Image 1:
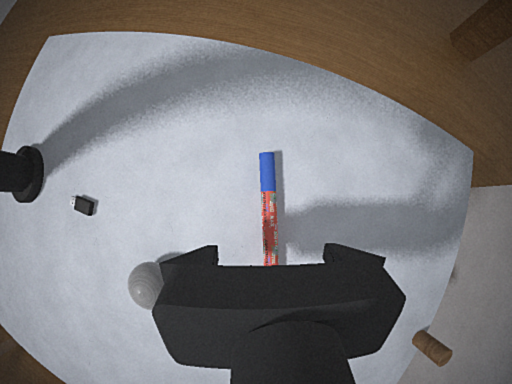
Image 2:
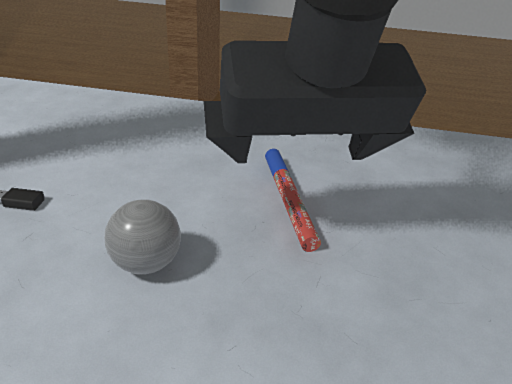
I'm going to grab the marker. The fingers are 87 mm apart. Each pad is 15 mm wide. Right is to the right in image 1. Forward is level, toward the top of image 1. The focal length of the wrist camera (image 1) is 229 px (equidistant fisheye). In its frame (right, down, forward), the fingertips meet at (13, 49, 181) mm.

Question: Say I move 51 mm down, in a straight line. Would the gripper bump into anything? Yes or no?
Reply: No

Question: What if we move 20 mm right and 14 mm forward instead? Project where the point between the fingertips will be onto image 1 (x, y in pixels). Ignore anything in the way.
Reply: (296, 235)

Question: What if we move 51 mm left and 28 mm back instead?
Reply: (210, 284)

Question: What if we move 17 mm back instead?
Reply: (271, 272)

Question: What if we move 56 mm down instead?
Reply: (267, 240)

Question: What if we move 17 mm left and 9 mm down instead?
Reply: (250, 250)

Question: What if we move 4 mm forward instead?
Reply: (272, 247)

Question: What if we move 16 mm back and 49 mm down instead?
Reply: (267, 257)
